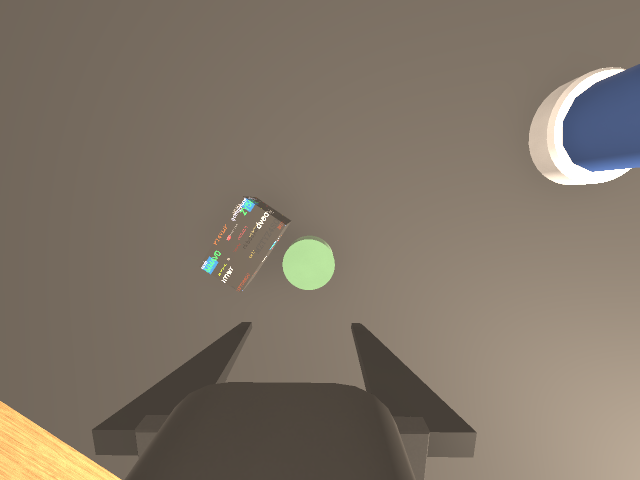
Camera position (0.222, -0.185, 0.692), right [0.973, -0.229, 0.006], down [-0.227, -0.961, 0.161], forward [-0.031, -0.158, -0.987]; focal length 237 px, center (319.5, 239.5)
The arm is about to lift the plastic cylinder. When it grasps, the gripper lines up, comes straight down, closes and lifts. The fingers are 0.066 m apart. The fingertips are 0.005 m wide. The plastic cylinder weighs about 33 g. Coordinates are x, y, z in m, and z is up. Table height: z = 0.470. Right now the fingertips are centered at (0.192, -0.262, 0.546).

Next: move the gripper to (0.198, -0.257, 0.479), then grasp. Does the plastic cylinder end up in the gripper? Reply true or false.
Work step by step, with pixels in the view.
Open fingertips: (276, 281) and (346, 282)
Their height above the table: 0.009 m
Way in: clear.
The fingers overlap it by 0.014 m from their tips.
They meet a corner or a slope.
That's too steep for friction to hold.
Answer: false

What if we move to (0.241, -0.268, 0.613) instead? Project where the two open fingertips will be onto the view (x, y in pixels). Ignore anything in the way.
(331, 399) and (502, 401)

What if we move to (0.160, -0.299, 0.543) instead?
(224, 380) and (317, 380)

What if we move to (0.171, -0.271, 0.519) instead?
(238, 323) and (322, 324)

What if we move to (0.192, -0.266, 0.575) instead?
(239, 357) and (359, 358)
